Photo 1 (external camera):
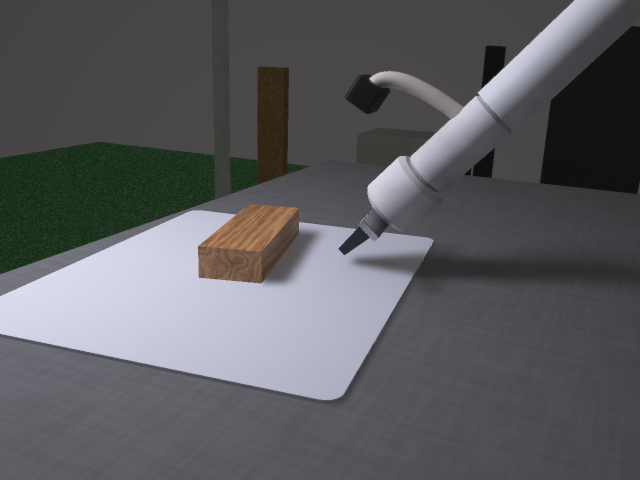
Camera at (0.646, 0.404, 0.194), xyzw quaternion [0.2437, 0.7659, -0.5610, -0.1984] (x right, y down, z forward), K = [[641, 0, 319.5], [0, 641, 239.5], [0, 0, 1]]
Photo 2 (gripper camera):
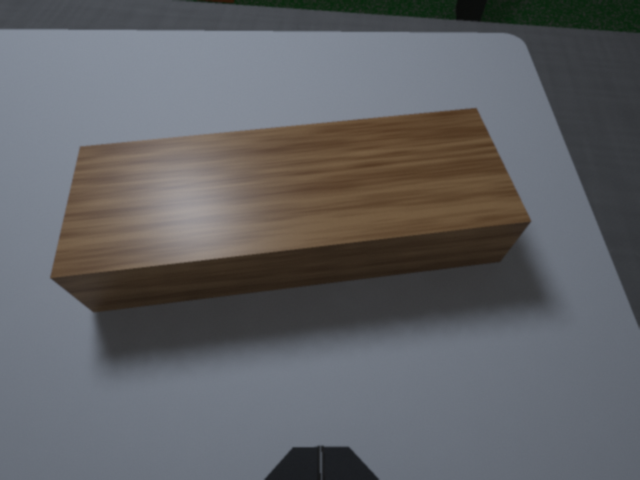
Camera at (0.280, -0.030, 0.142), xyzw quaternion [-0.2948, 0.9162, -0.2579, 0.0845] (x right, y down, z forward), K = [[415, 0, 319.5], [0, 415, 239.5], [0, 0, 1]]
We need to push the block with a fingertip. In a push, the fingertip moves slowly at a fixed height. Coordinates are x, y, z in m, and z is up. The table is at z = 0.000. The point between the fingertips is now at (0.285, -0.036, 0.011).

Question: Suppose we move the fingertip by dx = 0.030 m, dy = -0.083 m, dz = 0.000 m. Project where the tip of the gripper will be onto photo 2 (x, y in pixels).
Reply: (384, 210)

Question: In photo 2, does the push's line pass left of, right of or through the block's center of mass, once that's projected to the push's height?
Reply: Right of it

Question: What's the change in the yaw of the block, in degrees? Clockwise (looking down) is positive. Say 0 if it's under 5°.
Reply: -19
